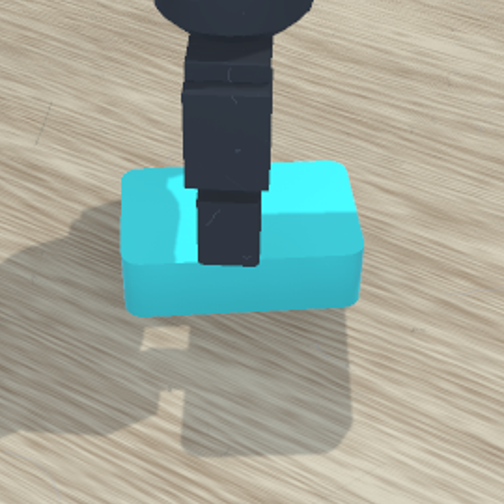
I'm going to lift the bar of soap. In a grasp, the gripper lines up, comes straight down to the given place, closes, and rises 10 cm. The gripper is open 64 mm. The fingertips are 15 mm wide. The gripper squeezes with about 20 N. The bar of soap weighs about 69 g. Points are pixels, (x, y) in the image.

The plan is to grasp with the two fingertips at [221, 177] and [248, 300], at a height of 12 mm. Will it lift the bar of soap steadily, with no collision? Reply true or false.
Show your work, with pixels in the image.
Way in: clear.
The fingers overlap it by 11 mm from their tips.
Width at the pads: 50 mm
Once gripped, the pads press on it head-on.
Weight: about 69 g
Center of mass: [238, 236], 2 mm horizontally from the middle of where it's gripped
The pads can hold that.
Answer: true
